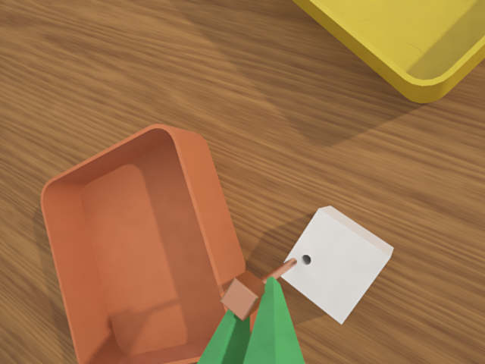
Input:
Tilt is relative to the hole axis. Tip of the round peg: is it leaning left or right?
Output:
Left.
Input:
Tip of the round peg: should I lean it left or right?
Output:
Right.
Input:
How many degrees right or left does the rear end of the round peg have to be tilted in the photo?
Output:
2° left.
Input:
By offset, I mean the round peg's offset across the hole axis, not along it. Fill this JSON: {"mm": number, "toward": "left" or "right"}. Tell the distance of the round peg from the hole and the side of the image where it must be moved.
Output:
{"mm": 5, "toward": "right"}
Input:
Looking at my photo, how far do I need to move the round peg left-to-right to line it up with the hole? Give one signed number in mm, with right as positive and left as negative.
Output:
+5 mm
